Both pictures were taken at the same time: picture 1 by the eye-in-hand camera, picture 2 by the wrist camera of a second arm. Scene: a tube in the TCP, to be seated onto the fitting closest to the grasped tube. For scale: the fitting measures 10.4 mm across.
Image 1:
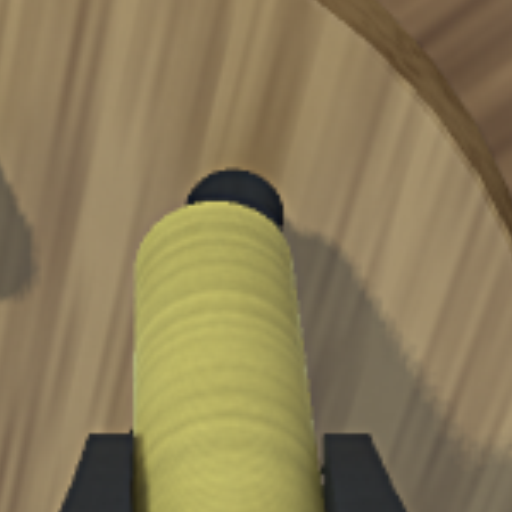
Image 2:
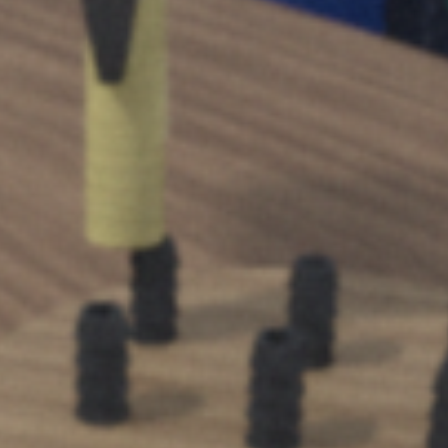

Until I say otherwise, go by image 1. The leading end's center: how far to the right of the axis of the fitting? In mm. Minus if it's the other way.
-1.3

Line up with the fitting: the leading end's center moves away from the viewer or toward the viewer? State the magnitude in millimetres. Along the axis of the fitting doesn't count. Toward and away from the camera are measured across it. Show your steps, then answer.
Image 1: leading end at (213, 269), fitting at (221, 317)
Image 2: leading end at (125, 236), fitting at (154, 240)
Let g be the gap along the axis, d the offset away from image 1's camera, and s the offset to the right in image 1
s ≈ -1.3 mm
In image 1 it looks -4.4 mm out along the axis: 0.53 g + 0.85 d + 0.01 s = -4.4
In image 2 it looks 0.6 mm out along the axis: 0.92 g - 0.07 d + 0.4 s = 0.6
Solving: g = 0.8 mm, d = -5.7 mm
=> 5.7 mm away

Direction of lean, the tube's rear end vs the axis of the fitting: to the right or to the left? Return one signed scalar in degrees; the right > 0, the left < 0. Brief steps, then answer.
Leading end at (213, 269)
30 mm back along its center line: (225, 456)
If it were straight, that would be at (188, 457)
The difference has a component of 36.4 px to the right
At about 12.31 px/mm, that's 36.4 / 12.31 = 3.0 mm
Its rear end leans asin(3.0 / 30) = 6° that way, so its leading end points to the left
=> 6

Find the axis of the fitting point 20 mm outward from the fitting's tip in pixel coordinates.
(206, 437)

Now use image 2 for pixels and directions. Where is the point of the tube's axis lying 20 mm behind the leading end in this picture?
(126, 135)

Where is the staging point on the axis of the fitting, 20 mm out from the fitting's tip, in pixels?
(155, 142)

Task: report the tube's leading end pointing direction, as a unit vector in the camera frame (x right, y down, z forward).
[0.00, 0.94, 0.35]

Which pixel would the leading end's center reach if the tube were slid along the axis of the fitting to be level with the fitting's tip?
(125, 240)

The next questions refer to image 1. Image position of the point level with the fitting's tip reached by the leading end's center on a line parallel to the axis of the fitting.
(214, 265)
